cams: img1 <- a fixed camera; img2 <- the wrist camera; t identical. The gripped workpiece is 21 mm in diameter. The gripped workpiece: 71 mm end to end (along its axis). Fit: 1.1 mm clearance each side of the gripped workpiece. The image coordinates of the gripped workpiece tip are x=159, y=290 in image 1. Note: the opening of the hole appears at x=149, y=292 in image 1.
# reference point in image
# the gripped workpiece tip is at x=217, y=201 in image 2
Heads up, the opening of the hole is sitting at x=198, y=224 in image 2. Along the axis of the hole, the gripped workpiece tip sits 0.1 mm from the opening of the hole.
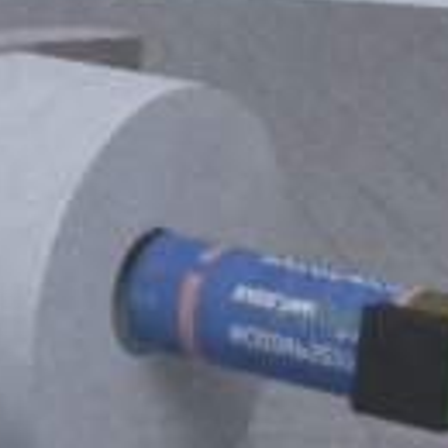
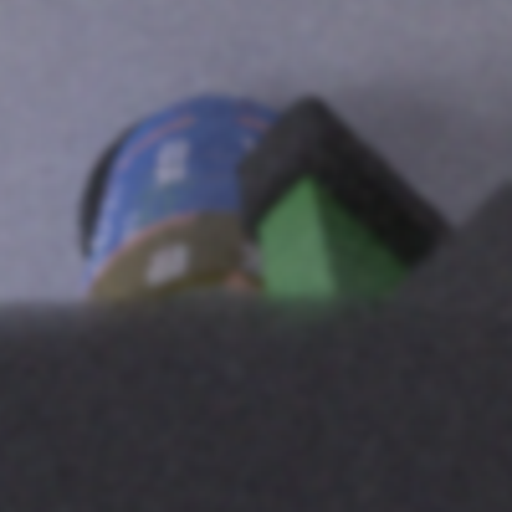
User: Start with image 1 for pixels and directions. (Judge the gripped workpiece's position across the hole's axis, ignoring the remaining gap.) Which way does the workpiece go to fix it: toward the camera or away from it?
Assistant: Toward the camera, 2.9 mm.
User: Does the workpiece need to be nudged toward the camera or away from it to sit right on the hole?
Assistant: Toward it
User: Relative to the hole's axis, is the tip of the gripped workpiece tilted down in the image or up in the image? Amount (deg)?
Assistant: 0°
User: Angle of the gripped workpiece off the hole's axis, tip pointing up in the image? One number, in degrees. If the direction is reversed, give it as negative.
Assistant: 0
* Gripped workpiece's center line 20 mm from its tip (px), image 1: x=250, y=311
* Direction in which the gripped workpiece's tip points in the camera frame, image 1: [-0.84, -0.05, 0.55]
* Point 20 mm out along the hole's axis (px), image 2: x=195, y=275
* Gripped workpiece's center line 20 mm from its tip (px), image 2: x=217, y=249
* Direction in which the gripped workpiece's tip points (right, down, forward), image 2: [0.00, -0.14, 0.99]
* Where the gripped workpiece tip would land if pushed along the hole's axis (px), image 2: x=217, y=201
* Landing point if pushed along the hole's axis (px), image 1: x=158, y=290
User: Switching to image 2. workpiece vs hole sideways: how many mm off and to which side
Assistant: 1.9 mm, right
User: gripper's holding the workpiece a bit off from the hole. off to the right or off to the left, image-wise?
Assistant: to the right
